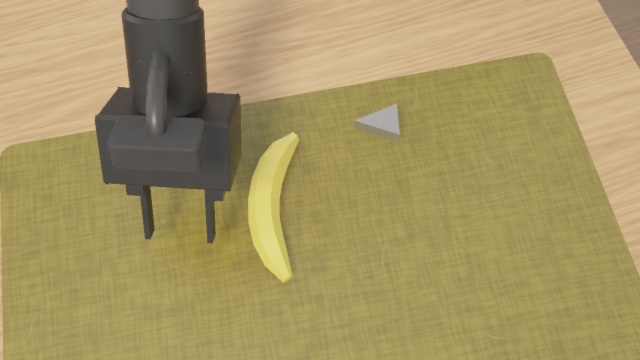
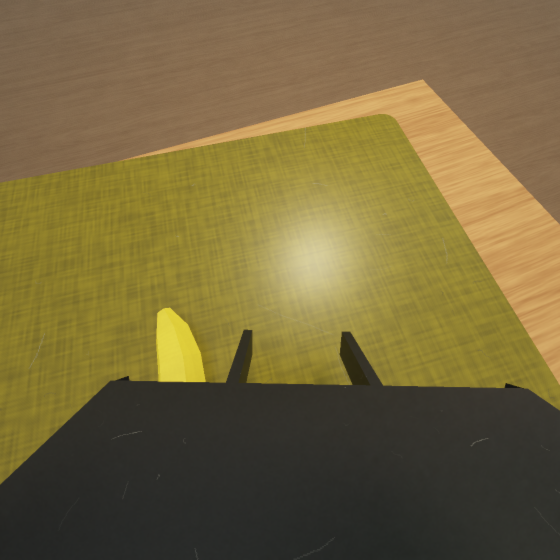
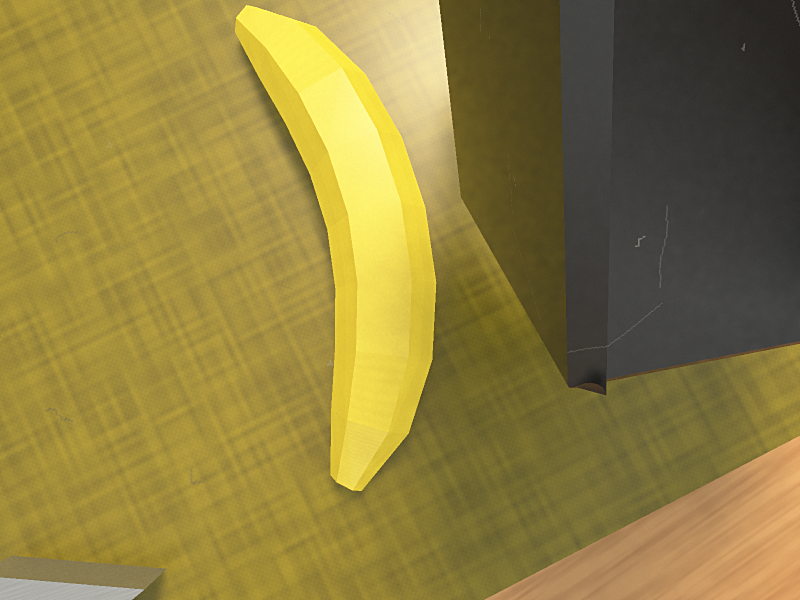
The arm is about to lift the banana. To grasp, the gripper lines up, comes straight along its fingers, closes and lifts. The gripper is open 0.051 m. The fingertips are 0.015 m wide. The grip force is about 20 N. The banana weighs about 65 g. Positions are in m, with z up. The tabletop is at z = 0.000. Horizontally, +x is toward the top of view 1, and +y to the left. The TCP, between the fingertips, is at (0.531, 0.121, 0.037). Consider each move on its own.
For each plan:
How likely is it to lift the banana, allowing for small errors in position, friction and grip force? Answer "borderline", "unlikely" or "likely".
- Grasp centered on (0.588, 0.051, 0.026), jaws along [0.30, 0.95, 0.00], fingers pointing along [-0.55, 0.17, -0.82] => borderline
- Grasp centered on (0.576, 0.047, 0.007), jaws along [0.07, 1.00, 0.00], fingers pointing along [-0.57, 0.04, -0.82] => likely
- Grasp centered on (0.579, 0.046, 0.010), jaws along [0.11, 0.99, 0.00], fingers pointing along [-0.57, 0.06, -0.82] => likely
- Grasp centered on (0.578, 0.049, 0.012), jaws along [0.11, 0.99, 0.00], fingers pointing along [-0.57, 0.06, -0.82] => likely
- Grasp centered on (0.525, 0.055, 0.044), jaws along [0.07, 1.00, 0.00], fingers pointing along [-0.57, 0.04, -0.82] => unlikely
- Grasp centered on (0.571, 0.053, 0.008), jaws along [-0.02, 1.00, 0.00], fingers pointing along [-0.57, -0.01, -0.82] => likely
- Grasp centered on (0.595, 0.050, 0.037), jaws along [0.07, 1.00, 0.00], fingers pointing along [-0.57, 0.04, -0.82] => unlikely
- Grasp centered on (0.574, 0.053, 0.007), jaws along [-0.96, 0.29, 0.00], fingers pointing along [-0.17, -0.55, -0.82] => unlikely
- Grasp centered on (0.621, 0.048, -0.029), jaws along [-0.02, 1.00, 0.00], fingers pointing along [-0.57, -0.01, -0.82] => unlikely
